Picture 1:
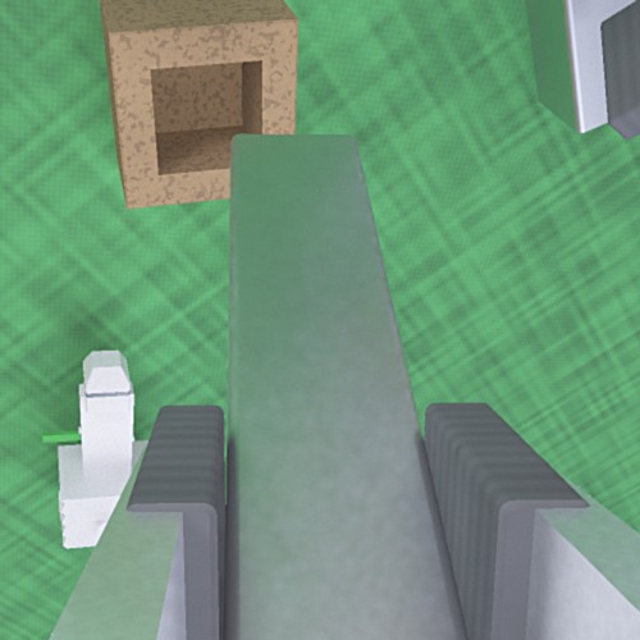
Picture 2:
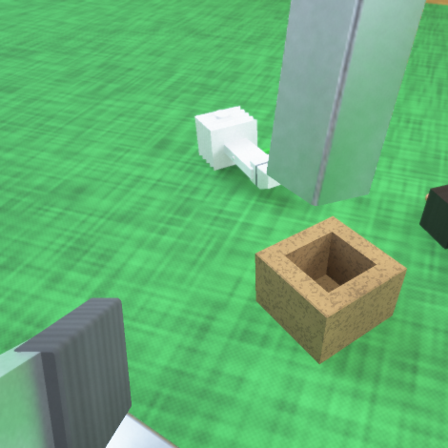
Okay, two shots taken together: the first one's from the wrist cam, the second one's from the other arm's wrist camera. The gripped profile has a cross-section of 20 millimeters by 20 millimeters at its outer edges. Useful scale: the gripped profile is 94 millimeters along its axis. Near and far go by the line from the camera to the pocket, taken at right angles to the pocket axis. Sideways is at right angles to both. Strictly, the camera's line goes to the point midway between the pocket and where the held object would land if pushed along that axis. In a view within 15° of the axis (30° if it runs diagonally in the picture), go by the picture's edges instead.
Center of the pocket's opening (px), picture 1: [208, 119]
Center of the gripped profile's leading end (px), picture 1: [291, 191]
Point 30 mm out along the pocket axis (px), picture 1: [239, 191]
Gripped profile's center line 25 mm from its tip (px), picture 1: [299, 278]
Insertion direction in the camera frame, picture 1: [-0.20, -0.62, 0.76]
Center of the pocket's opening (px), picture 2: [330, 260]
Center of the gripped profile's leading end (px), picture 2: [317, 183]
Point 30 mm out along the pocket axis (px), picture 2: [342, 176]
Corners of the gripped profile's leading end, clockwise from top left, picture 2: [263, 172], [319, 164], [371, 193], [314, 206]
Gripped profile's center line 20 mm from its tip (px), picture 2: [335, 103]
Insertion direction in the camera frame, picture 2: [-0.02, 0.71, 0.71]
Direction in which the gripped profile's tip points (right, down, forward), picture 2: [-0.15, 0.79, 0.59]
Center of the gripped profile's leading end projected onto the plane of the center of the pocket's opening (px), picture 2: [308, 270]
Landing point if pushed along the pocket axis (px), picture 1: [253, 118]

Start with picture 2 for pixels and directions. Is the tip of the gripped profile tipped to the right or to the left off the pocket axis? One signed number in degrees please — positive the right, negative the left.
-6

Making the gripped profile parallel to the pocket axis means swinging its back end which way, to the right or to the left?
Left

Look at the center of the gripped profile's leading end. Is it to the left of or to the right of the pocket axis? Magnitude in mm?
6.3 mm left

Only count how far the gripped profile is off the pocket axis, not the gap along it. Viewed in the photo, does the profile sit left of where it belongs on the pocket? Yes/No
Yes

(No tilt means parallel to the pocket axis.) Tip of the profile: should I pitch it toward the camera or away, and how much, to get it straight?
Away, 9°

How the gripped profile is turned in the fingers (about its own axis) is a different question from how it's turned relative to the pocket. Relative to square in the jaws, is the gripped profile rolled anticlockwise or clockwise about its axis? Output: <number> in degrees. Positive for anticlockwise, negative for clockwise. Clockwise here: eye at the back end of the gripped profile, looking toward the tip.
-1

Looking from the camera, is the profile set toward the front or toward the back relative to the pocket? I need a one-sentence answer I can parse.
It is set toward the front.

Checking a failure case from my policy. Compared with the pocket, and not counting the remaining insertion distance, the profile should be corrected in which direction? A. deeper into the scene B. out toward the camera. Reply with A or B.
A
